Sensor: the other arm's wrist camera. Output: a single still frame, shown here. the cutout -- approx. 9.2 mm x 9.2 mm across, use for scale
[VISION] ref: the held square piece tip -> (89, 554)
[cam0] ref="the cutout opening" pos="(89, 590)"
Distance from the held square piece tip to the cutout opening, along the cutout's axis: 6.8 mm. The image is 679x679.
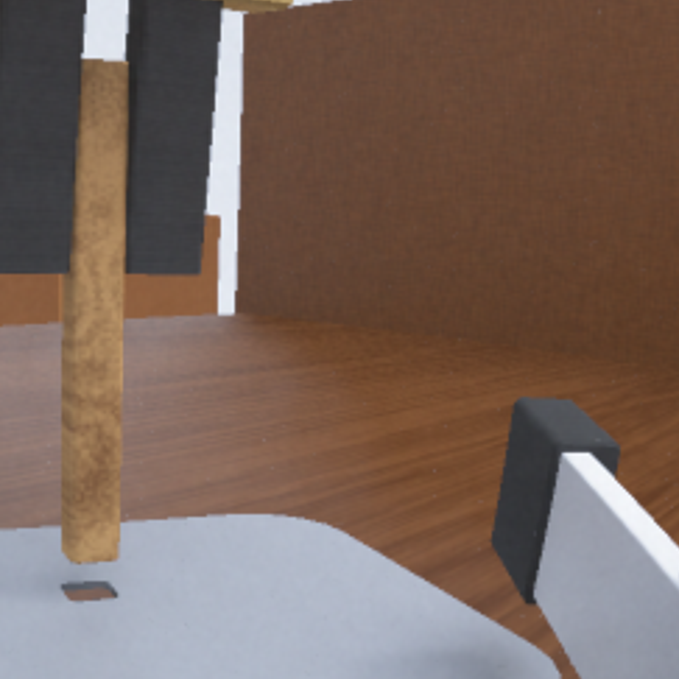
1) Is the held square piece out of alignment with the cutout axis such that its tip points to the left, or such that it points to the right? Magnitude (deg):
0°

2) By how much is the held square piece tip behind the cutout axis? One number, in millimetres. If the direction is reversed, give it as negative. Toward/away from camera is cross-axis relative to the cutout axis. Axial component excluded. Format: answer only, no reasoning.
0

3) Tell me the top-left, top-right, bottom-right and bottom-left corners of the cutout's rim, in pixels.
(58, 583), (107, 580), (121, 598), (70, 602)

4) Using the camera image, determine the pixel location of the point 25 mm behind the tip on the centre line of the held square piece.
(91, 414)

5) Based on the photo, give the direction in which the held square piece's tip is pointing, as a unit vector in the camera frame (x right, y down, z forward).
[-0.02, 0.98, 0.21]

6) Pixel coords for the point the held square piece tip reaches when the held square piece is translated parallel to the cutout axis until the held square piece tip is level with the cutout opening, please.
(89, 590)
